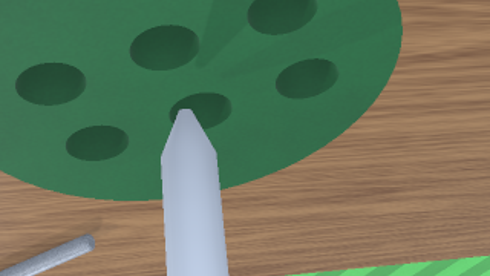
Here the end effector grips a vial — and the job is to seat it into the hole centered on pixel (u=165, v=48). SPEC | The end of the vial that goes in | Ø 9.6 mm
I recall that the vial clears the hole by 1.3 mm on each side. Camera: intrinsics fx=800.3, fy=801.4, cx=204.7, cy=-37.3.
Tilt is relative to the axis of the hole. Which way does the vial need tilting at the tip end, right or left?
Left
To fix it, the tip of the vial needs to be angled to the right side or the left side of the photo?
It needs to be angled to the left side.
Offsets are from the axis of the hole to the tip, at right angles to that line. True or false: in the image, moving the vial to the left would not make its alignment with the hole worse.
True
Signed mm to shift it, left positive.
1.8 mm
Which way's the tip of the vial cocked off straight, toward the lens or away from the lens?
Toward
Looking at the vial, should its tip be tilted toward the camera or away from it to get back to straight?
away
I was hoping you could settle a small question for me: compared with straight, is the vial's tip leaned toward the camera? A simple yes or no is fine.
Yes
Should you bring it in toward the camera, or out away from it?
In toward the camera
